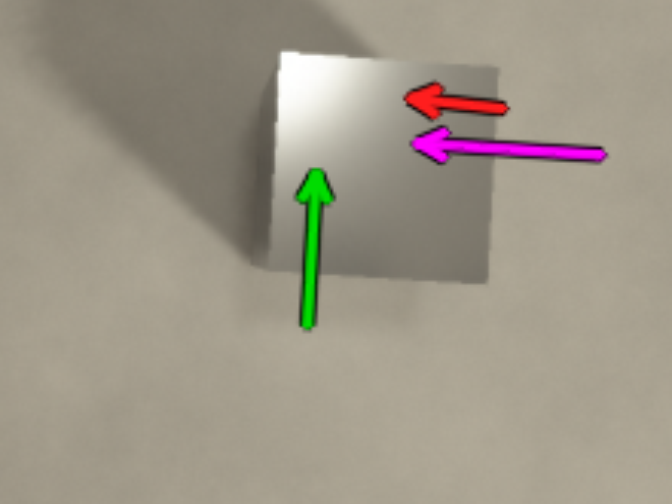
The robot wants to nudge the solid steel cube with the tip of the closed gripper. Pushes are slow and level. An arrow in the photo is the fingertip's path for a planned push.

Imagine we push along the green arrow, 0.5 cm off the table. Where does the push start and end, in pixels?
From (307, 324) to (316, 174)

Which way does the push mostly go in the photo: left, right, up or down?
up

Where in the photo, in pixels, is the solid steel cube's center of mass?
(359, 178)

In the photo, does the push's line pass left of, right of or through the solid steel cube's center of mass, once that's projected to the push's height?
Left of it

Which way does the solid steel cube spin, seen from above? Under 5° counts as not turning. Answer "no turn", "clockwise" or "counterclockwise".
clockwise
